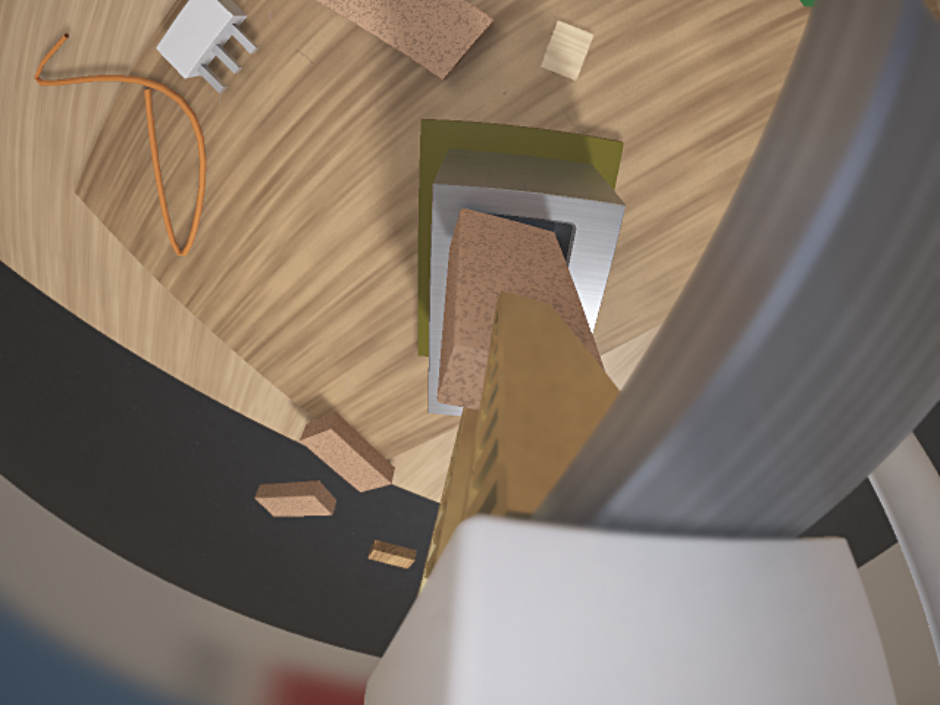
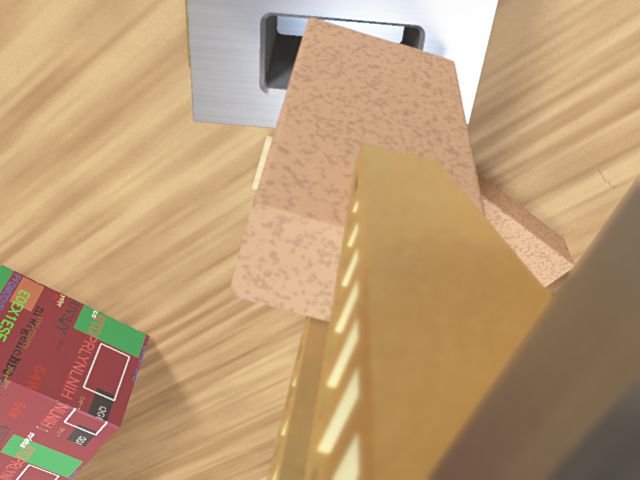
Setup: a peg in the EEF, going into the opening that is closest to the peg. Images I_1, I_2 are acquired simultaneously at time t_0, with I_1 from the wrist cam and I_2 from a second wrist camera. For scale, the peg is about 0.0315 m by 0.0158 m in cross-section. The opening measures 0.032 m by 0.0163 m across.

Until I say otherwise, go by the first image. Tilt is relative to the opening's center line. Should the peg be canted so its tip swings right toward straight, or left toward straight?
Right

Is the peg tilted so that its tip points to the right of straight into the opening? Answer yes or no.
no

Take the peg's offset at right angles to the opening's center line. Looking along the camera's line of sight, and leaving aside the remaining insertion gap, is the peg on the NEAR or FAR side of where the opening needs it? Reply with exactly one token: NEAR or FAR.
NEAR

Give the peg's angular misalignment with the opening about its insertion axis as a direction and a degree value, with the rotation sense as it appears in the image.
clockwise 11 deg

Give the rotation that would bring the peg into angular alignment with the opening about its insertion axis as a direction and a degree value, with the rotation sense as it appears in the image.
anticlockwise 11 deg

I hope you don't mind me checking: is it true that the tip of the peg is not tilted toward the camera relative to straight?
No

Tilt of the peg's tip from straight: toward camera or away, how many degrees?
Toward, 2°

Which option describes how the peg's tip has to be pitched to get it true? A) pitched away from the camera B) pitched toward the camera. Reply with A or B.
A

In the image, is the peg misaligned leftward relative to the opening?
Yes
